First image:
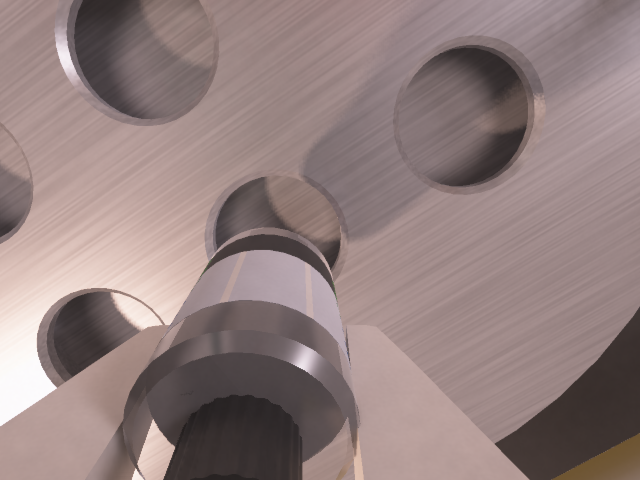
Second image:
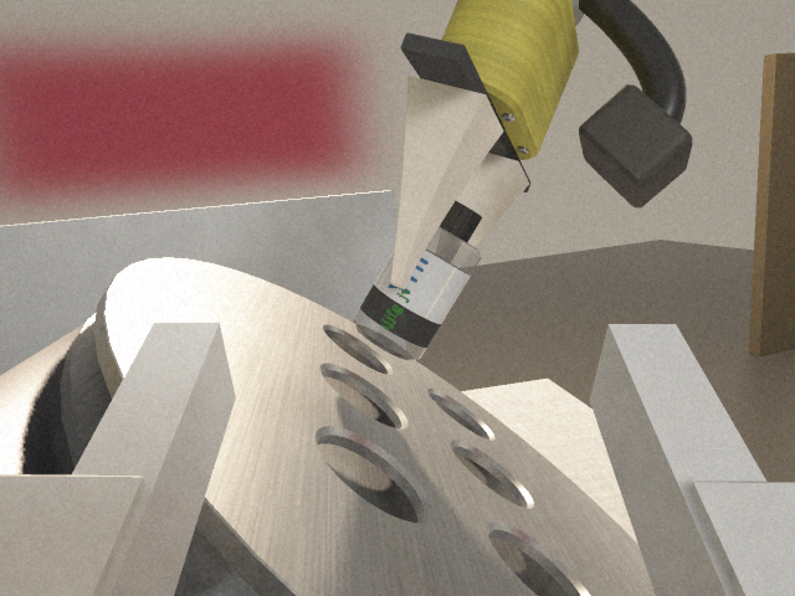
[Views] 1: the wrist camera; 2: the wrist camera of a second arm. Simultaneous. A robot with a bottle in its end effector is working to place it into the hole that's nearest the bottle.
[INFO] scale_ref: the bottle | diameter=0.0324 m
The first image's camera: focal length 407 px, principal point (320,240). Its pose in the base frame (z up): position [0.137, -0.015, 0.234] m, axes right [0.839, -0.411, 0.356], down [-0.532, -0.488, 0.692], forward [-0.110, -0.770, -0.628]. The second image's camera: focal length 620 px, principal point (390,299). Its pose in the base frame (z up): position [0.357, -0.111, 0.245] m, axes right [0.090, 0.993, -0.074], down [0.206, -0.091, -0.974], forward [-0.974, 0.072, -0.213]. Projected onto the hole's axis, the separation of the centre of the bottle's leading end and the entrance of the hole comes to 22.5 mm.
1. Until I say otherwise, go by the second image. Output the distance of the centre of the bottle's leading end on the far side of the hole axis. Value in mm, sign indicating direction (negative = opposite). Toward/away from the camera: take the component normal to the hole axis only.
2

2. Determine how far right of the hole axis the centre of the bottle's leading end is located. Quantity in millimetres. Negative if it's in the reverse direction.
-6

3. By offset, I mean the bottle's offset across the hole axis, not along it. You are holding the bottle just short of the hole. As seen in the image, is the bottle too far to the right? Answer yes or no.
No

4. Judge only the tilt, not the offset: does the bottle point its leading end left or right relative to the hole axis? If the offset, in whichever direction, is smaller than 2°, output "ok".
Right
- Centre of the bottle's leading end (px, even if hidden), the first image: (269,286)
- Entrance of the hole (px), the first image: (277,242)
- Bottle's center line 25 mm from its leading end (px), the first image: (260,337)
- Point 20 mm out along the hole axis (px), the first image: (270,260)
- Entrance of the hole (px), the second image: (364,394)
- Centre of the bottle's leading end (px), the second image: (384,342)
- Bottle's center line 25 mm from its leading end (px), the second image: (415,291)
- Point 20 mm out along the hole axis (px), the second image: (391,356)
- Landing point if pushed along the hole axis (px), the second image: (354,386)
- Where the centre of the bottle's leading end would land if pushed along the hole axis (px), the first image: (276,261)

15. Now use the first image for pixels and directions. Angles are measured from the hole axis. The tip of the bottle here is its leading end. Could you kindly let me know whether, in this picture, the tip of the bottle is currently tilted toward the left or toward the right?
The tip is tilted toward the left.

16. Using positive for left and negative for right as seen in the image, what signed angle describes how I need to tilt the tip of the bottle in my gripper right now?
-2.4°
